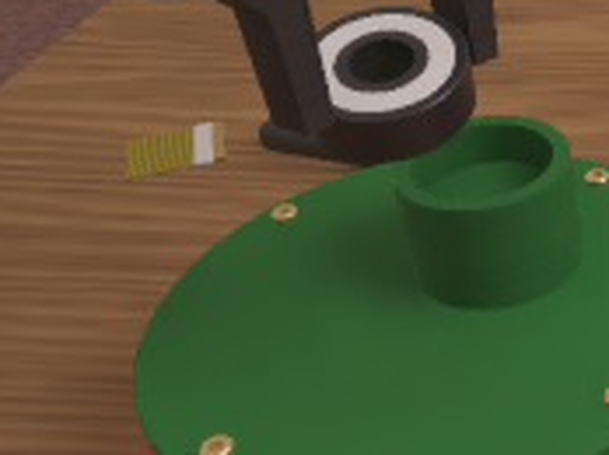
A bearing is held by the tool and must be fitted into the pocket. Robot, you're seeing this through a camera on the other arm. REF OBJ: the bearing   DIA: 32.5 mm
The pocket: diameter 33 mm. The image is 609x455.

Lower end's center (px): (392, 102)
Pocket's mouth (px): (482, 160)
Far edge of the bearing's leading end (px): (382, 49)
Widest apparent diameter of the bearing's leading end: 172 px
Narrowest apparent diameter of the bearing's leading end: 113 px
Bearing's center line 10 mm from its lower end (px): (382, 64)
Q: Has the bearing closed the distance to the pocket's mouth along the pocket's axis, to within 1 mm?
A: No
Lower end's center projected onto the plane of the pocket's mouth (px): (423, 240)
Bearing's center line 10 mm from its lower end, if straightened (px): (381, 56)
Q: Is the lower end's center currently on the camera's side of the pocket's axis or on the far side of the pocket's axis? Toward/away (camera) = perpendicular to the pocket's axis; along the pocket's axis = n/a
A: Camera's side
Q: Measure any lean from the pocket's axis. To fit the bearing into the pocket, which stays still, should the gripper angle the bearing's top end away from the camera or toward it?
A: Angle the top end 15 degrees away from the camera.
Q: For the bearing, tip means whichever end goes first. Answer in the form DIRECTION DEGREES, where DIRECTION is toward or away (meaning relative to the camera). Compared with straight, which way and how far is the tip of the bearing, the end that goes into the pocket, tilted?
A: away 15
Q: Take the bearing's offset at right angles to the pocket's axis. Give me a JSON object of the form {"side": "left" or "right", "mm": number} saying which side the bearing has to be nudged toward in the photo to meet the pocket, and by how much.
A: {"side": "right", "mm": 16}
